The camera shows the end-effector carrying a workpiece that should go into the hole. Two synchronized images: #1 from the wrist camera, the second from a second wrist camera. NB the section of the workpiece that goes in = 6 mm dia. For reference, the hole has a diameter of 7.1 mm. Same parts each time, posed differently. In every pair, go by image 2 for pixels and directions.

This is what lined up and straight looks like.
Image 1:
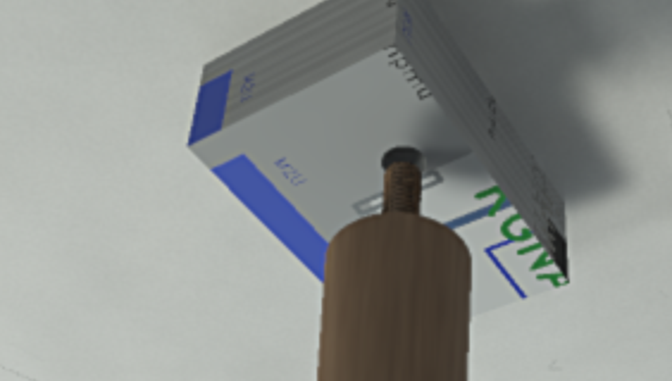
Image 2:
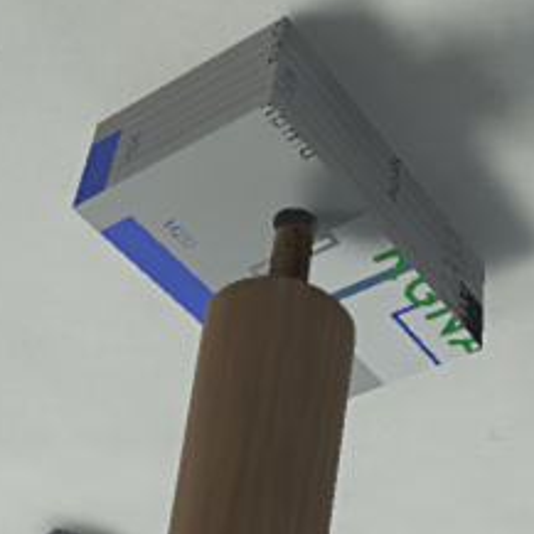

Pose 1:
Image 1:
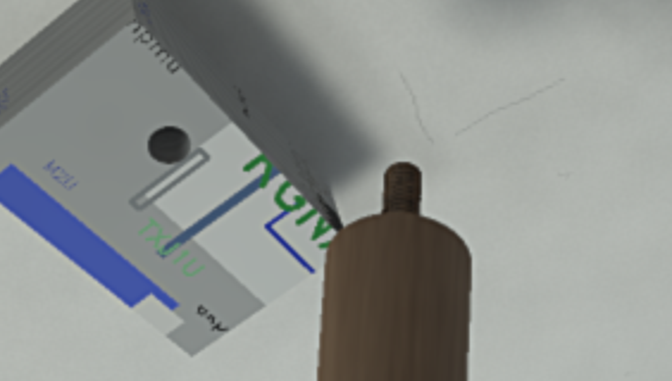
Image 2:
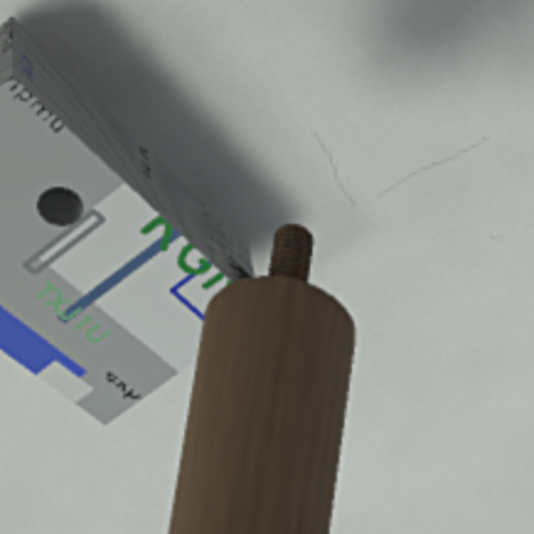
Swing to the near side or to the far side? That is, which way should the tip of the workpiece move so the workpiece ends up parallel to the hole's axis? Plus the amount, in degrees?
Far side, 9.8°
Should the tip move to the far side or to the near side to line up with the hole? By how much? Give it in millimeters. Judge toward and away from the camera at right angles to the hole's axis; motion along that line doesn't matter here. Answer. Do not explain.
Far side, 2.5 mm
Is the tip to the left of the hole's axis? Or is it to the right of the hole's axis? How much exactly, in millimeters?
Right, 34.1 mm

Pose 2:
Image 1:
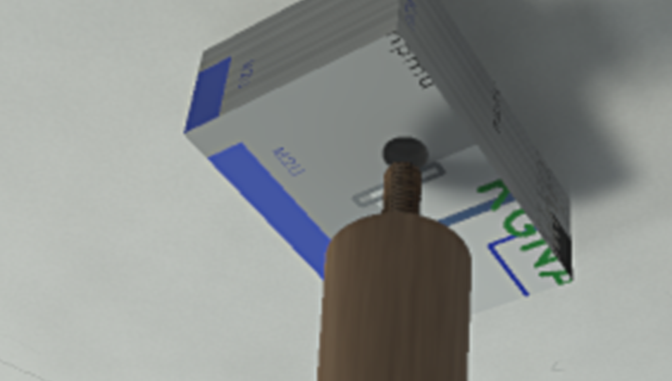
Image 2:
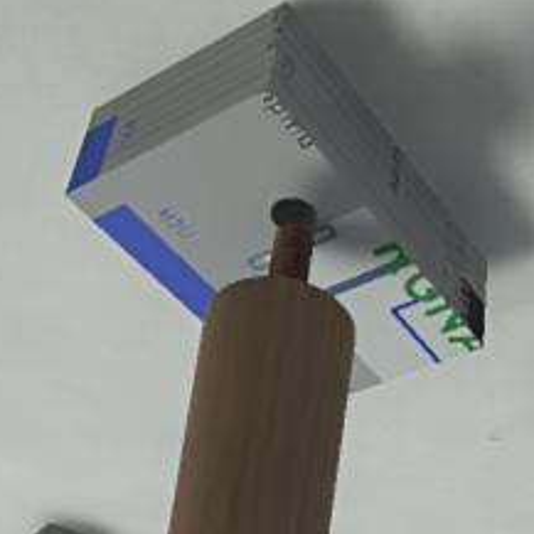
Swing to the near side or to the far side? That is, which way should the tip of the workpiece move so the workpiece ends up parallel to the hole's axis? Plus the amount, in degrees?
0.0°
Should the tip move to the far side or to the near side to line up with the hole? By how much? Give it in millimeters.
Near side, 3.7 mm
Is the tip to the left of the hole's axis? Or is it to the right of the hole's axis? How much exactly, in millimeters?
Right, 0.6 mm

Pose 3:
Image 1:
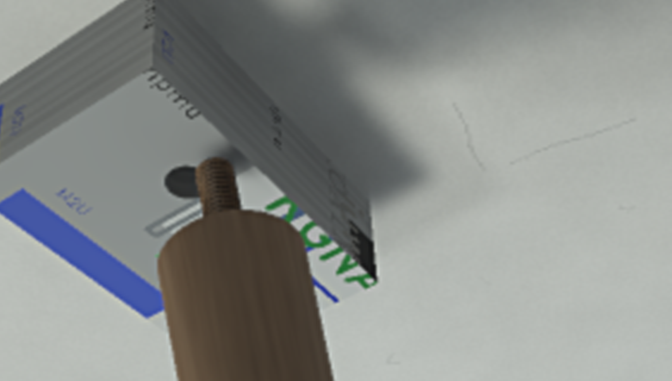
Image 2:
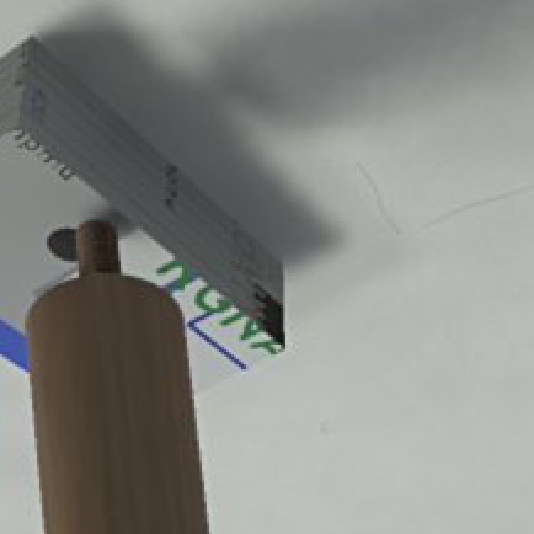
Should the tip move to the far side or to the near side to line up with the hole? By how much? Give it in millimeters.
Far side, 4.7 mm
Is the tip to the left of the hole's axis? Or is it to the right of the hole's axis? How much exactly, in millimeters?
Right, 3.3 mm

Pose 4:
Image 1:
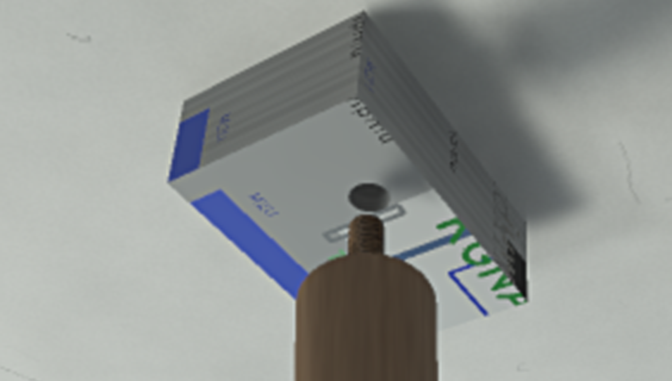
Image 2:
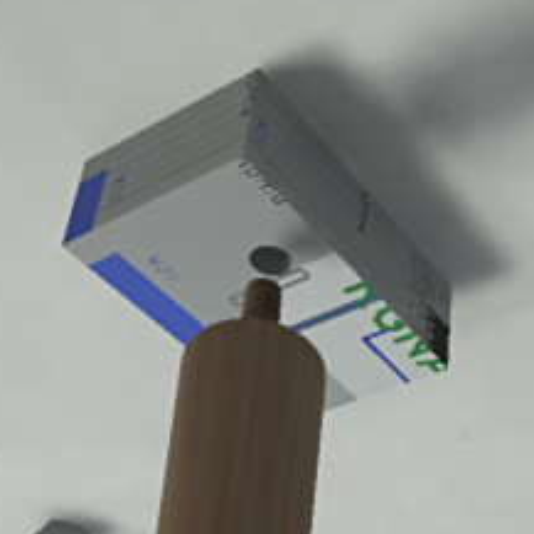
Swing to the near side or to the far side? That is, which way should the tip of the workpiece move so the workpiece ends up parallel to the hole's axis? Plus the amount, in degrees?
Near side, 9.2°
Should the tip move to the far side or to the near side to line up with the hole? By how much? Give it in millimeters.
Far side, 1.7 mm
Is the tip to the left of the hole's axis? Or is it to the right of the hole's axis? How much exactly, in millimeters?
Left, 0.3 mm

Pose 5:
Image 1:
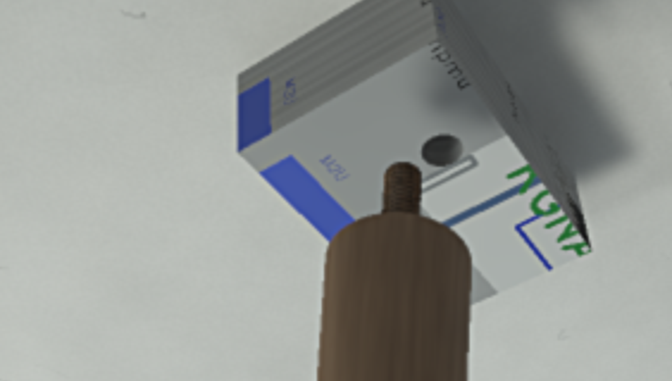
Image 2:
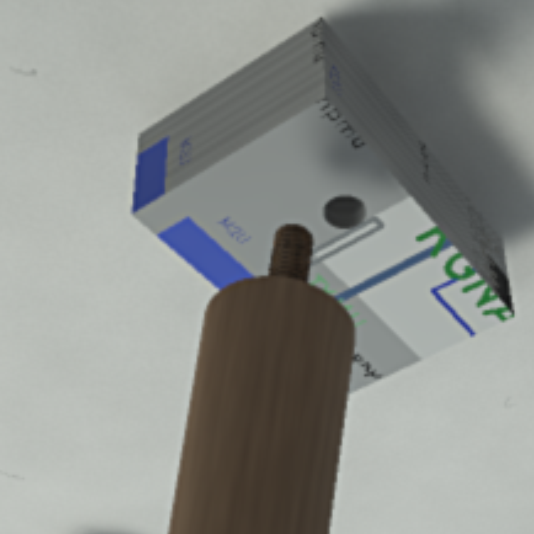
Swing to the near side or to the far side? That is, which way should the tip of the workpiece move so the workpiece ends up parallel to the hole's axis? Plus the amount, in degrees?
Far side, 0.5°
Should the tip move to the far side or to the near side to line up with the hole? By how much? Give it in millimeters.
Far side, 6.9 mm
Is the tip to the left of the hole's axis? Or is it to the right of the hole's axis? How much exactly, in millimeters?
Left, 7.9 mm
